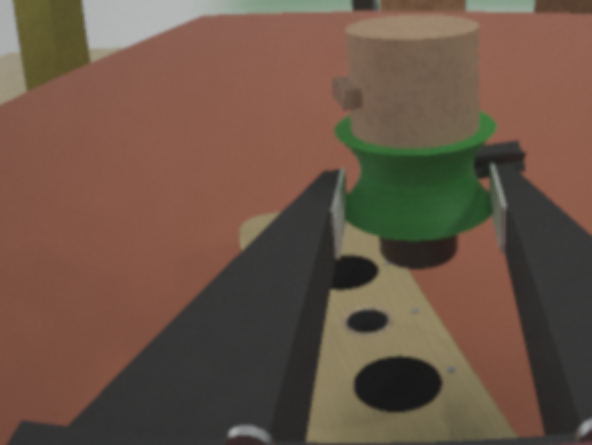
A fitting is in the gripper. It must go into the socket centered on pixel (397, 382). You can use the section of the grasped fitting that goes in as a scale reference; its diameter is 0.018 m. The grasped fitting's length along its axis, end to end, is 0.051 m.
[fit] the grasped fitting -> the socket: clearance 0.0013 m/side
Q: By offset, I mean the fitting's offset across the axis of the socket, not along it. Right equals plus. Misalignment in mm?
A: 6 mm
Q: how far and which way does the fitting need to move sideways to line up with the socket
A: 6 mm left
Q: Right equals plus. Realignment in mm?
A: -6 mm
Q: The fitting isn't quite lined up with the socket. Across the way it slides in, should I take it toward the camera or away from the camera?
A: toward
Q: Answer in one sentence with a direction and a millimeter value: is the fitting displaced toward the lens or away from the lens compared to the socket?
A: It is displaced 16 mm away from the lens.
